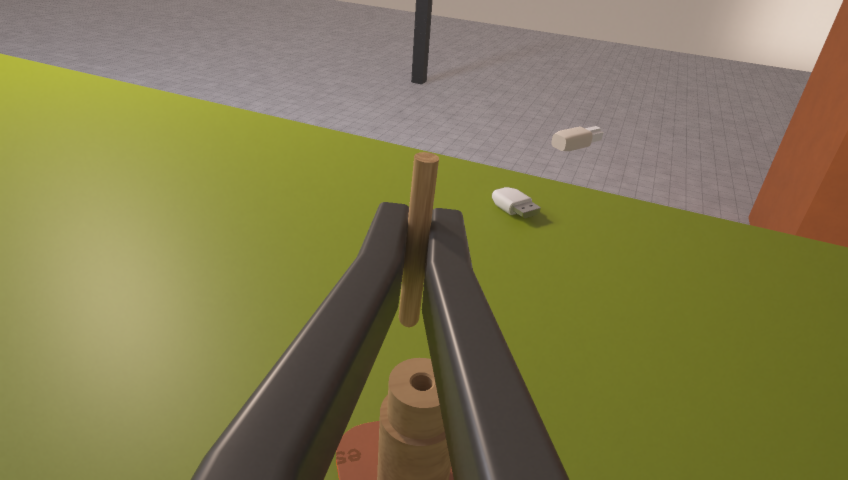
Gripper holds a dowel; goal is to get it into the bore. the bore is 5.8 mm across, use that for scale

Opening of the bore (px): (422, 381)
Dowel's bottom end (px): (408, 324)
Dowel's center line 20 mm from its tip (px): (415, 261)
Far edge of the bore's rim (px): (422, 373)
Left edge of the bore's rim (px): (411, 380)
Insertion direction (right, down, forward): [-0.07, 0.85, 0.53]
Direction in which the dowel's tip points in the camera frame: [-0.10, 0.84, 0.53]
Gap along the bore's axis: 16.2 mm
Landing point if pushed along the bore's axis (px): (404, 369)
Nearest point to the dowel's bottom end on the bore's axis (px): (426, 336)
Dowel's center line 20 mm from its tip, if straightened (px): (412, 260)
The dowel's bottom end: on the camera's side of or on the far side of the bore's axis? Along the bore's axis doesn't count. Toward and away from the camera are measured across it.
Far side
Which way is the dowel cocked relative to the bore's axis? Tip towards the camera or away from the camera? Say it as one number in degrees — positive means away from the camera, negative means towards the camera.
0
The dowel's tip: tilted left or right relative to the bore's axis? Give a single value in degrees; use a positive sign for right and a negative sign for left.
-2
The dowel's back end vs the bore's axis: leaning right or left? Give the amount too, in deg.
2° right
